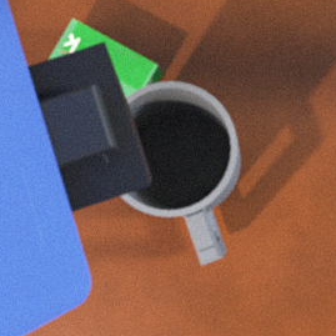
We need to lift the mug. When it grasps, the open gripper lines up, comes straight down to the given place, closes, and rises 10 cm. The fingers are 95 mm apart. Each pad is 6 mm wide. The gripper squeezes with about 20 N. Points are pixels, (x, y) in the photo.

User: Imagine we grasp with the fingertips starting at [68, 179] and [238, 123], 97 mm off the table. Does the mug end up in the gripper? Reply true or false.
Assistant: true
